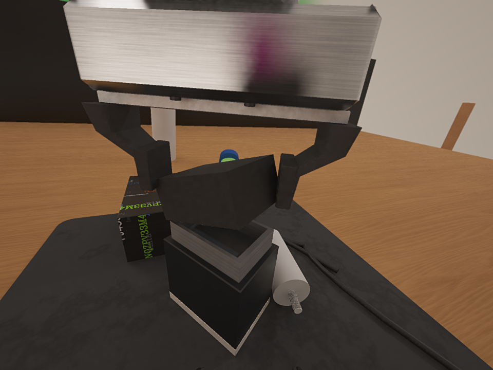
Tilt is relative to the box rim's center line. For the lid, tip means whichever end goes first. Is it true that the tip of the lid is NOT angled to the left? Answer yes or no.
yes

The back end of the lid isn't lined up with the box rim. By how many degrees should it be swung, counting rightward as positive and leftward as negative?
+14.9°

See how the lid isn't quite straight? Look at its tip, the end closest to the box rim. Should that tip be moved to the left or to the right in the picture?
Left

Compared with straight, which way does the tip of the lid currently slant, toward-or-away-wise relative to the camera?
Toward the camera

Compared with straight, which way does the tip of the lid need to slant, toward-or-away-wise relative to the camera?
Away from the camera

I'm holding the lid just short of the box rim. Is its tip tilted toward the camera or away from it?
Toward the camera.
